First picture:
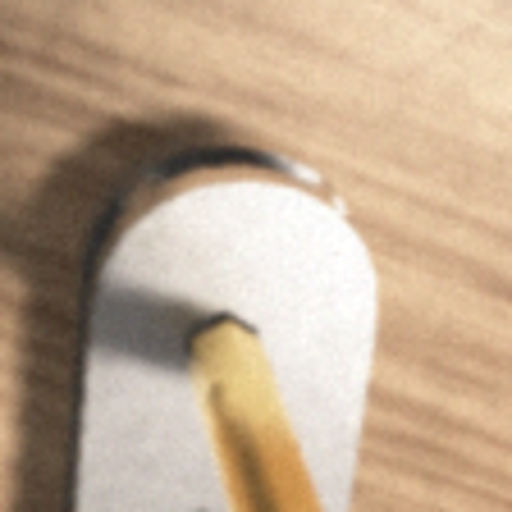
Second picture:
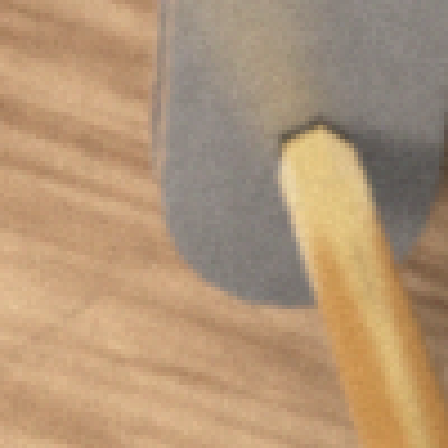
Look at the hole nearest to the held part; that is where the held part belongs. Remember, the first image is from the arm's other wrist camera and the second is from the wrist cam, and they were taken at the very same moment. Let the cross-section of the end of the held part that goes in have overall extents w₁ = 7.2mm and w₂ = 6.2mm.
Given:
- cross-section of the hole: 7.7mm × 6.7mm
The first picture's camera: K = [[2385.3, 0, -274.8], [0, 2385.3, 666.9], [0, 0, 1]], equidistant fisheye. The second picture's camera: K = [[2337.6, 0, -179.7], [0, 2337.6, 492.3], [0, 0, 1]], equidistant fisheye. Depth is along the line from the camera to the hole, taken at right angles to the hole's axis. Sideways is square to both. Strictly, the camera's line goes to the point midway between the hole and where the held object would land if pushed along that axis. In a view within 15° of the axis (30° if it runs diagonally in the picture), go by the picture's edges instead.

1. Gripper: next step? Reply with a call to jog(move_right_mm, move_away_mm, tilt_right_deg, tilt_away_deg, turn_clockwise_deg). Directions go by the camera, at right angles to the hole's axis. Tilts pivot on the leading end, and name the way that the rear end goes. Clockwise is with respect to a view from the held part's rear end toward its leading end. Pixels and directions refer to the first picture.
jog(-0.1, -0.2, 0, 0, 0)
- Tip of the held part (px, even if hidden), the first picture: [224, 356]
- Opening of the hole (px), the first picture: [220, 347]
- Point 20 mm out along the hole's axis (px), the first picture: [257, 458]
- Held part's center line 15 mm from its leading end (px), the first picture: [252, 438]
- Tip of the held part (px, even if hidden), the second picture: [315, 161]
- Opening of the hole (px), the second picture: [314, 155]
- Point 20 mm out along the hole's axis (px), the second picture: [351, 263]
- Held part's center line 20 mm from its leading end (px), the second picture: [353, 269]
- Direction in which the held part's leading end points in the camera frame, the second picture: [0.03, -0.57, 0.82]
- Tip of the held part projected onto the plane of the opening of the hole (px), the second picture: [313, 154]
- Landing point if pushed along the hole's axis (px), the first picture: [222, 348]
